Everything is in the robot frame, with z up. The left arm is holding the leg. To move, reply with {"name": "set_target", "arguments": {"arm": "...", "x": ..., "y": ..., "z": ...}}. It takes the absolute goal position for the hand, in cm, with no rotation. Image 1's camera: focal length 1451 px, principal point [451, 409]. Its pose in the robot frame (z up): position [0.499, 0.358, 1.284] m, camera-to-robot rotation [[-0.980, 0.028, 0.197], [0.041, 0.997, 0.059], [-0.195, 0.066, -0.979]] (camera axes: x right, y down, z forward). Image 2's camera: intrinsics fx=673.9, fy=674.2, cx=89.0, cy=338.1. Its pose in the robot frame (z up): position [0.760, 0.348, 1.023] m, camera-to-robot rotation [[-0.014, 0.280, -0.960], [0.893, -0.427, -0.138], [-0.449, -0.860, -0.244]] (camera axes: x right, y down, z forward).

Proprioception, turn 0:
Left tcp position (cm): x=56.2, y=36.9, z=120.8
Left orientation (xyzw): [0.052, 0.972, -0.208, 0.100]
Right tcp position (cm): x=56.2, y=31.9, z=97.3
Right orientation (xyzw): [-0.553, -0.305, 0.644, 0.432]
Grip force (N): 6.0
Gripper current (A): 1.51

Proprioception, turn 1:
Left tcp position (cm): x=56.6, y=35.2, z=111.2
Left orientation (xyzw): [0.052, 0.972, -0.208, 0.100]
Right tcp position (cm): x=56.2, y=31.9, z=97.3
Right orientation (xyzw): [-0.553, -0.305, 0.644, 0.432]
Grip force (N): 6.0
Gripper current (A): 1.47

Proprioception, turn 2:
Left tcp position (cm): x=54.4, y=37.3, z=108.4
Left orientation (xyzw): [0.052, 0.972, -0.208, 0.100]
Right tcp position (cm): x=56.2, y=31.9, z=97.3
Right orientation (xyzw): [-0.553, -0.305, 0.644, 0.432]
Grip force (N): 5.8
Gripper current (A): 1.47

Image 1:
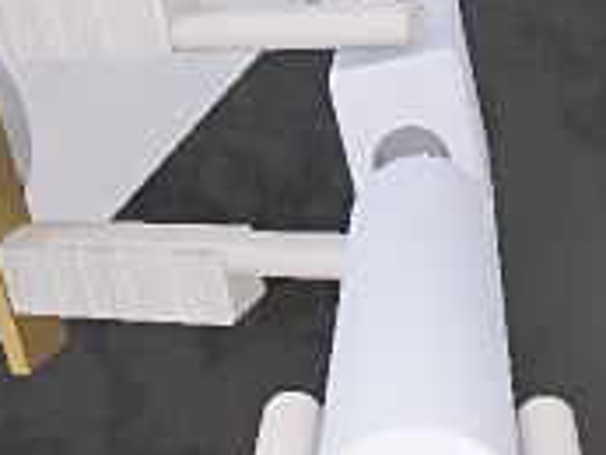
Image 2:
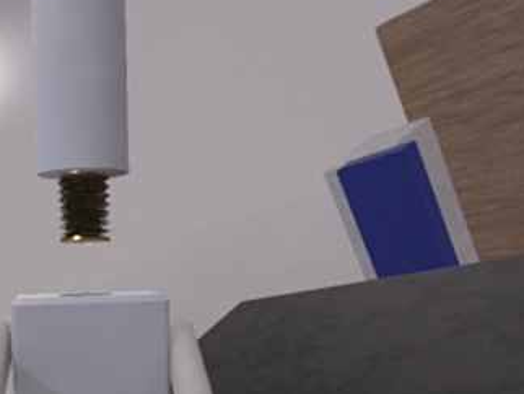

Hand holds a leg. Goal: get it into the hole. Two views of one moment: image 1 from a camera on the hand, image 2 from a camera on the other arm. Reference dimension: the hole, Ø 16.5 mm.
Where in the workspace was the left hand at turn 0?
x=56.2, y=36.9, z=120.8
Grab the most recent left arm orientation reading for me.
[0.052, 0.972, -0.208, 0.100]
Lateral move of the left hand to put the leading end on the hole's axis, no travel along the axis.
{"name": "set_target", "arguments": {"arm": "left", "x": 54.6, "y": 37.3, "z": 108.5}}
